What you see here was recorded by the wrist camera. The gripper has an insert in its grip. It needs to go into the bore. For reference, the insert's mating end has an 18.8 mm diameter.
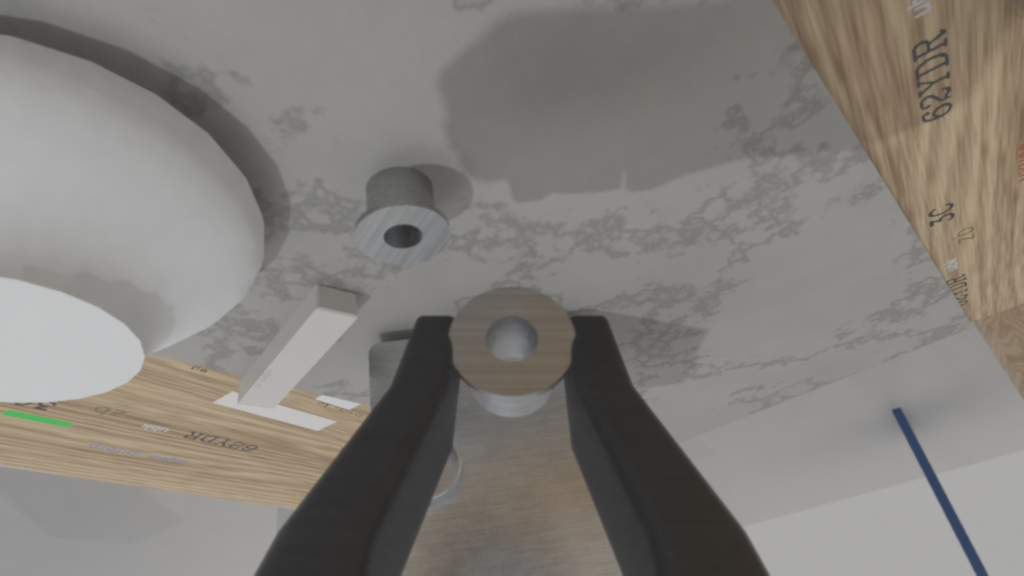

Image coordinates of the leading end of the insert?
(512, 377)

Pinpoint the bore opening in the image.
(424, 462)

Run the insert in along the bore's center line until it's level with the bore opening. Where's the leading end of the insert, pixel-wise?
(503, 480)

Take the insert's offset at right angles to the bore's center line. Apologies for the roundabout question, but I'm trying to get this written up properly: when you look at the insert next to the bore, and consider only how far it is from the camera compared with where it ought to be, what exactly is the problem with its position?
It's too close to the camera

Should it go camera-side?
No.

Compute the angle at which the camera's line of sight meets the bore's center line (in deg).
19

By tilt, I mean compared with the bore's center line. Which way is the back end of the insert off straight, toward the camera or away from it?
Away from the camera, by 2°.

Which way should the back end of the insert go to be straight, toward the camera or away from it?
Toward the camera, by 2°.

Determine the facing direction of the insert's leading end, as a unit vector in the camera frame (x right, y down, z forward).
[0.00, 0.58, 0.81]

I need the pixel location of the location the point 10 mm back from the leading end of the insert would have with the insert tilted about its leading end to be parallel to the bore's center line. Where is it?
(513, 356)

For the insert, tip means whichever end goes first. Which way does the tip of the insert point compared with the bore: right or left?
Right

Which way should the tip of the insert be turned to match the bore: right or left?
Left

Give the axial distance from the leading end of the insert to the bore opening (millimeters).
77

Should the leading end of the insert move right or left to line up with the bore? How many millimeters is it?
25 mm left
